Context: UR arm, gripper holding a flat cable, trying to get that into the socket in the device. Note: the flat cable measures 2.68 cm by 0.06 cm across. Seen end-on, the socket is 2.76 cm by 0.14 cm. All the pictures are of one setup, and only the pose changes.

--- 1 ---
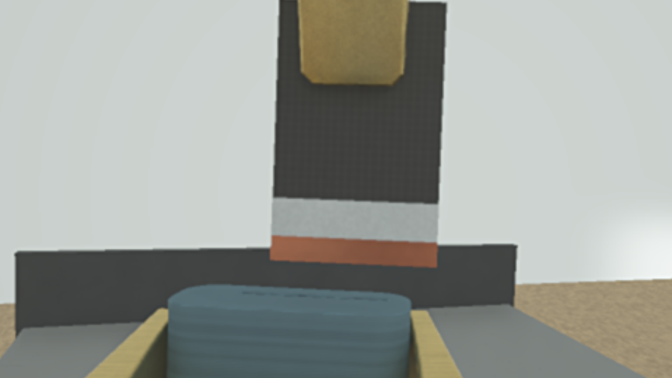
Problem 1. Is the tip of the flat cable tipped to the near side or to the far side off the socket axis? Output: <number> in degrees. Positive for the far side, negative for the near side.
-1
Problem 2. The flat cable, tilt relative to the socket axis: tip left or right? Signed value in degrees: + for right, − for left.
0
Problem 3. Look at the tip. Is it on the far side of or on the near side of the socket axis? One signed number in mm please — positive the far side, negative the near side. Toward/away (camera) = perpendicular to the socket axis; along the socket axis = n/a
-17.0
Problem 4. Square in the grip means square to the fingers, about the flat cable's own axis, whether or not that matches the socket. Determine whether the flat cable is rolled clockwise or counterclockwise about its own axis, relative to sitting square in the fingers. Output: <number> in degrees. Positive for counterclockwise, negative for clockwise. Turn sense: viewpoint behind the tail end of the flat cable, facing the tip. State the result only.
0
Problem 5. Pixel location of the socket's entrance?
[314, 296]

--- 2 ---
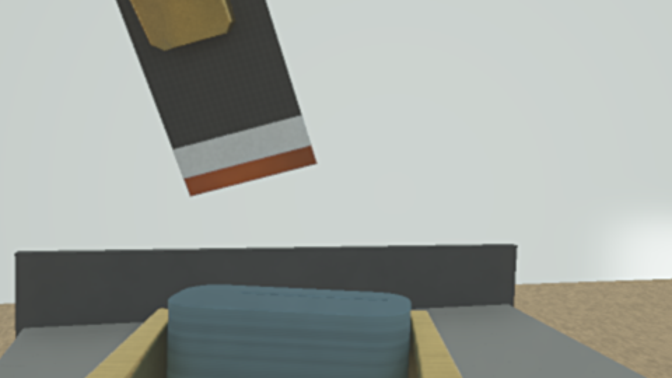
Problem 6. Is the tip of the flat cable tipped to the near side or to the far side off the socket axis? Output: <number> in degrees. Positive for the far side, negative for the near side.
11
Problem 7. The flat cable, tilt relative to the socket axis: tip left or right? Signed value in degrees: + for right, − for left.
19
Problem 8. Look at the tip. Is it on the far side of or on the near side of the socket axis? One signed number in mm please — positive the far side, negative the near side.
11.1
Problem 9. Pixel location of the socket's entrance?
[314, 296]
